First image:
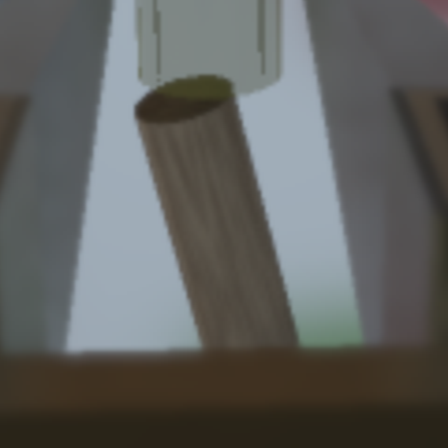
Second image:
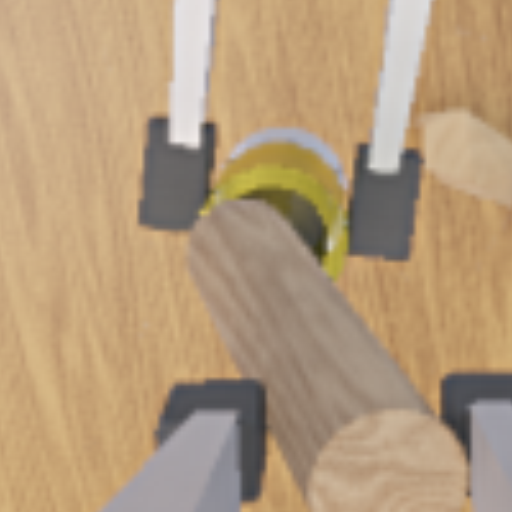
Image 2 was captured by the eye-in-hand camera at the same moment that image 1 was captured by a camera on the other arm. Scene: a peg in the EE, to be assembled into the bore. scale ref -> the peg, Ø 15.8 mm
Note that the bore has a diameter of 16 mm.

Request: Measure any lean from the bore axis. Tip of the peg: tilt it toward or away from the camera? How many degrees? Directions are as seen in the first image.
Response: Away, 3°
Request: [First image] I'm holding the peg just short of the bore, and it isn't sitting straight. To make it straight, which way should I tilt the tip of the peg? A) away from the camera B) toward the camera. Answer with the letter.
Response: A
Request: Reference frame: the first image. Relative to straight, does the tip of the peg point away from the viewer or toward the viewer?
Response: toward
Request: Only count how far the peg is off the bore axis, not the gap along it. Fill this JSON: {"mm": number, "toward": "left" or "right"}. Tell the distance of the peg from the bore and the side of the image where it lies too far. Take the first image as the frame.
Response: {"mm": 4, "toward": "left"}
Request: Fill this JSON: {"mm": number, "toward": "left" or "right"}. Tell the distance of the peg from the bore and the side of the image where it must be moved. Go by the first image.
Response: {"mm": 4, "toward": "right"}
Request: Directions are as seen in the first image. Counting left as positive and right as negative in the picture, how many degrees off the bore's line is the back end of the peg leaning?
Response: -13°
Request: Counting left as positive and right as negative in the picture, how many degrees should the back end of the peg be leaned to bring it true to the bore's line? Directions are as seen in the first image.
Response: 13°
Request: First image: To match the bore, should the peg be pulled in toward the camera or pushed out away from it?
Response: Pulled in
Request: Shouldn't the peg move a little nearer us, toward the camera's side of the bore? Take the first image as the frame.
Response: Yes
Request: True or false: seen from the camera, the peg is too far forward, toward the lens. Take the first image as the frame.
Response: False
